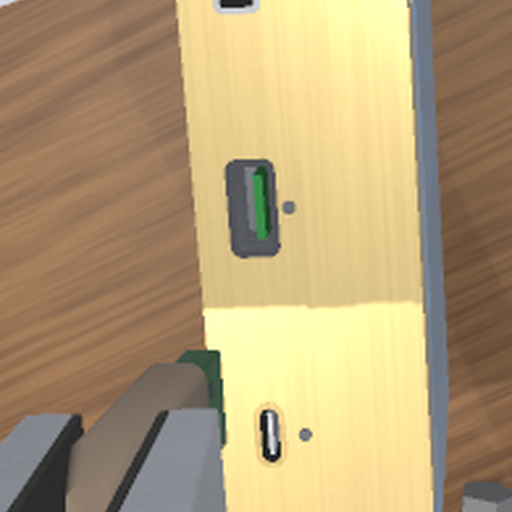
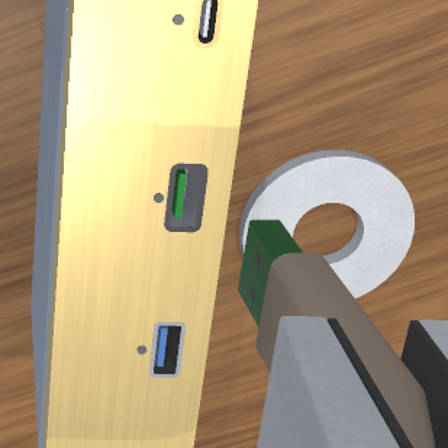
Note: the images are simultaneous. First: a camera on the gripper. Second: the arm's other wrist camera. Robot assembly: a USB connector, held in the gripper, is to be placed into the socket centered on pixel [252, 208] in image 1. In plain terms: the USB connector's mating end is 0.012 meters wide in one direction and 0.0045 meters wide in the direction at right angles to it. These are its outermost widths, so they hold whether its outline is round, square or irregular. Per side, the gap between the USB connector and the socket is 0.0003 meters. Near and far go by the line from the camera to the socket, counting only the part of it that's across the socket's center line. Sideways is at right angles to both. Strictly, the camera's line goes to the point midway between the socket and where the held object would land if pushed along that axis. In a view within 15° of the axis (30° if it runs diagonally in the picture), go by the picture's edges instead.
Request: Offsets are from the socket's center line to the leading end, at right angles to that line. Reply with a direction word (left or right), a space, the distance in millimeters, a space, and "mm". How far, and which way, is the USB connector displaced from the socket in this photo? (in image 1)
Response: right 6.0 mm
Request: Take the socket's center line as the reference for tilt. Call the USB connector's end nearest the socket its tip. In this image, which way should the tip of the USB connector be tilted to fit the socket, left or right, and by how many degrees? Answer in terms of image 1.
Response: Left, 5 degrees
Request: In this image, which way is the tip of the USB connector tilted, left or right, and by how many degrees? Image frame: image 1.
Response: Right, 5 degrees
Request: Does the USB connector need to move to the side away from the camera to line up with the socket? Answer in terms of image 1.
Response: No
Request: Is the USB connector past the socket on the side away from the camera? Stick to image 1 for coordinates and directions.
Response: Yes
